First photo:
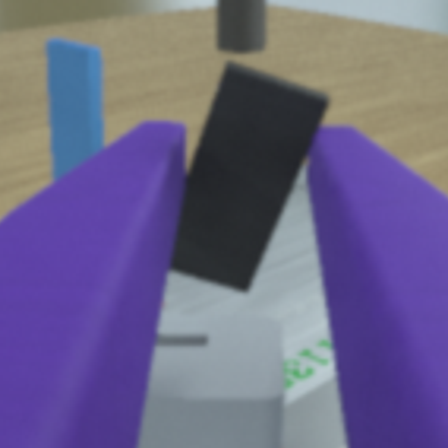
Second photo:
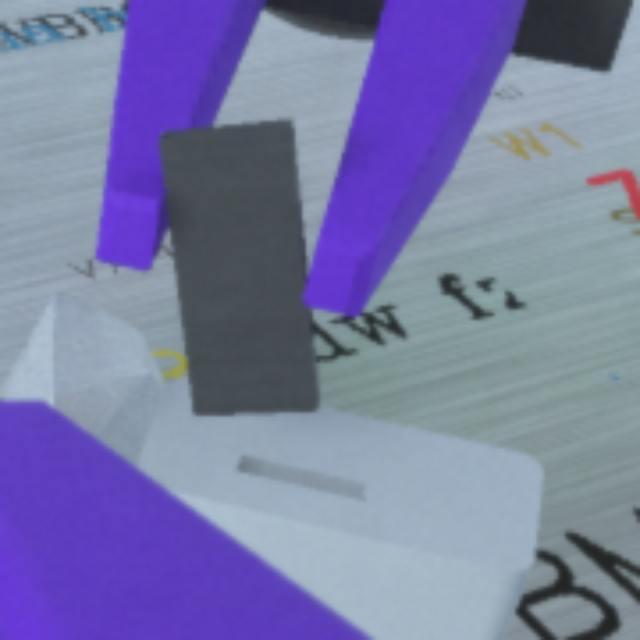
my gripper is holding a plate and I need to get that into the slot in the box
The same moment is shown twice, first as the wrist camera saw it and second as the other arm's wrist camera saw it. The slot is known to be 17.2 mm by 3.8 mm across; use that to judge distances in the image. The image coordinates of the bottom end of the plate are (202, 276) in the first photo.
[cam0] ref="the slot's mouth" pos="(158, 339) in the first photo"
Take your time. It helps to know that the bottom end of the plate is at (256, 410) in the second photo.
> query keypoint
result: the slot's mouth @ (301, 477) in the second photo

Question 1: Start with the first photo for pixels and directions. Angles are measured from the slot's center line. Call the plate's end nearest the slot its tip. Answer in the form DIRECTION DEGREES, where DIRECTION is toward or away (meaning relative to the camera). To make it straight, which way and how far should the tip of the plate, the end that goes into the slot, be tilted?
toward 12
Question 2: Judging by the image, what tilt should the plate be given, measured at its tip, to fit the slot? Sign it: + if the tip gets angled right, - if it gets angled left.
17°
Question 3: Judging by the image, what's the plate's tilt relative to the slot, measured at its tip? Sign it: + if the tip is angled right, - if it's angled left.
-17°
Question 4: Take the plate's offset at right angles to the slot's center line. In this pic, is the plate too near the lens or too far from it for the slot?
Too far
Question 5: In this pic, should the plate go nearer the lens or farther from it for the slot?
Nearer
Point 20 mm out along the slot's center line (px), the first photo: (154, 233)
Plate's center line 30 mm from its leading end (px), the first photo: (260, 125)
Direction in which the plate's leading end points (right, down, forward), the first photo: [-0.35, 0.81, 0.48]
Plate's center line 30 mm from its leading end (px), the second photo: (232, 189)
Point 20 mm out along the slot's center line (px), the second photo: (332, 356)
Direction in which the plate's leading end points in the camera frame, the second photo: [0.18, 0.88, 0.43]
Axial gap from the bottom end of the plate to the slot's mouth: 11.1 mm
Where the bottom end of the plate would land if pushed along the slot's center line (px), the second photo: (242, 476)
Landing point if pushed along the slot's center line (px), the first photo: (203, 332)
